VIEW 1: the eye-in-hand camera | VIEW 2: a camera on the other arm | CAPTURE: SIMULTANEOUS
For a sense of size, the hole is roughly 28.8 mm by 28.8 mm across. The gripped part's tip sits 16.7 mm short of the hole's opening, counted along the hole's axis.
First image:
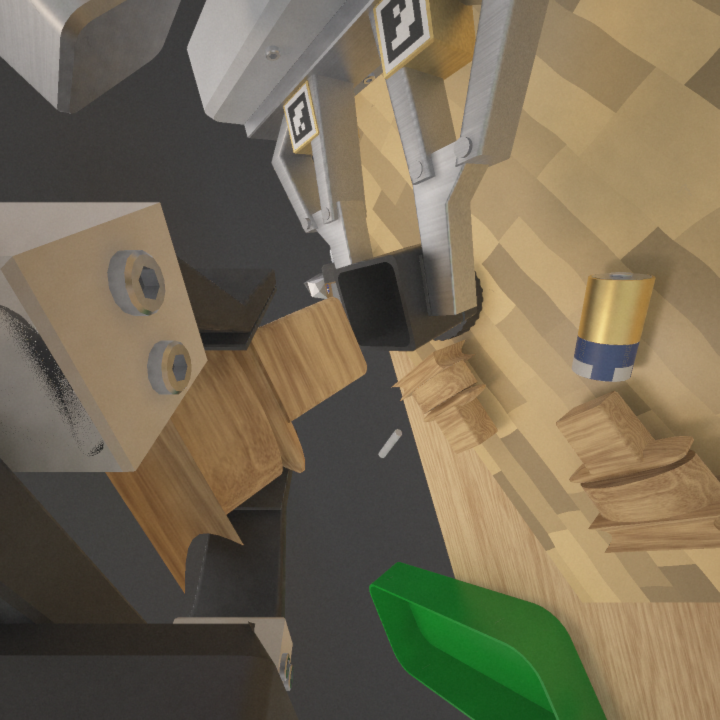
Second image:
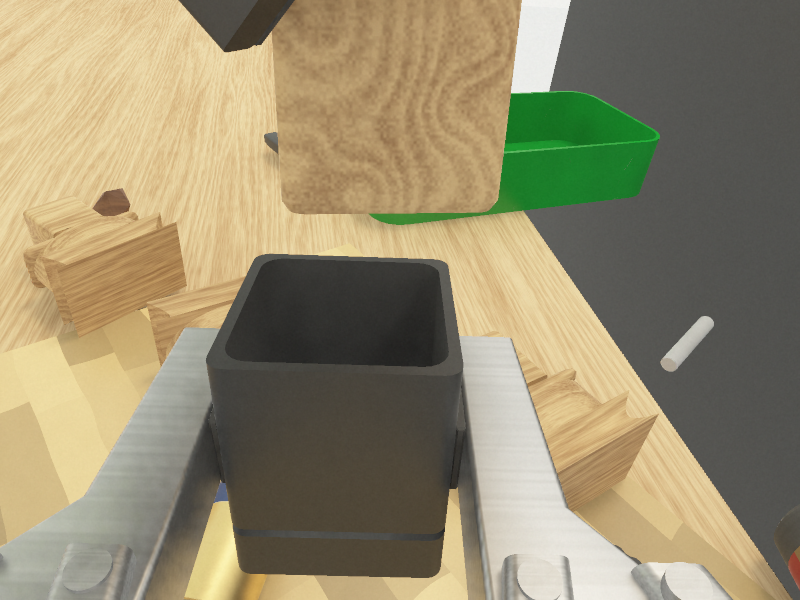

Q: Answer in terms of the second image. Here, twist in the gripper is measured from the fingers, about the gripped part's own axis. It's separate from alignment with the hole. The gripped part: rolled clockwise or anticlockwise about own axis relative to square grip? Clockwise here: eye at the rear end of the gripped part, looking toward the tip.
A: anticlockwise

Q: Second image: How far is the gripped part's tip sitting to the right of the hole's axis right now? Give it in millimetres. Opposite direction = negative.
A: +5.2

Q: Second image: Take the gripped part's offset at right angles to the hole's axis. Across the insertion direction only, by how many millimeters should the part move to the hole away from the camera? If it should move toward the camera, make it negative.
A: -5.1 mm

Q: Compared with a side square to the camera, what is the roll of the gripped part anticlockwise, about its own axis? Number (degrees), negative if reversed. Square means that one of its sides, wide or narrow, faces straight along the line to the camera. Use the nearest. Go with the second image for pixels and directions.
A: +6.7

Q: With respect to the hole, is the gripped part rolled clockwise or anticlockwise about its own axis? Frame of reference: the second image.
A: anticlockwise

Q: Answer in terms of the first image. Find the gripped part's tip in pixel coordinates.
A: [332, 339]

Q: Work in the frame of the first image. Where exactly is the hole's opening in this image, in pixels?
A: [371, 308]

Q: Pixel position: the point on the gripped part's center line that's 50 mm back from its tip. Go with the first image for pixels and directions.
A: [188, 414]

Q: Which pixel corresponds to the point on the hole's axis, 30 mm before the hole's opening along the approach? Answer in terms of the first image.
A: [303, 338]

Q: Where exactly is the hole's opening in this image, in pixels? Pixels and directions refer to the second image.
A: [344, 304]

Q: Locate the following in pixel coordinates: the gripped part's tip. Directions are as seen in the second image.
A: [382, 182]

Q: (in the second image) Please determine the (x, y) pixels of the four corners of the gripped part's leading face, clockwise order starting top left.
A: [292, 159], [451, 159], [494, 212], [287, 214]

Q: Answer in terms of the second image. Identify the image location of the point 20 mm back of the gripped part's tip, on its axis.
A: [385, 23]

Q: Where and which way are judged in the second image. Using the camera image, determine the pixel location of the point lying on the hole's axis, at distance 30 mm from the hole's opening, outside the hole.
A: [341, 88]

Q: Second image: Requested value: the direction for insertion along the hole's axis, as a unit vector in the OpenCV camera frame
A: [-0.04, 0.86, 0.50]

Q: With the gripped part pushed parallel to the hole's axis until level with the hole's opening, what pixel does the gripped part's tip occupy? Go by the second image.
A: [379, 288]

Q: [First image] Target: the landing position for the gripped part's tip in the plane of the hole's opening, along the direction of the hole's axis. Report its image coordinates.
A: [366, 323]

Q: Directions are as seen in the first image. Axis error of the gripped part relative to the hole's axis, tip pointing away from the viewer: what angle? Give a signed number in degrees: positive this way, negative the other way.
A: -0.6
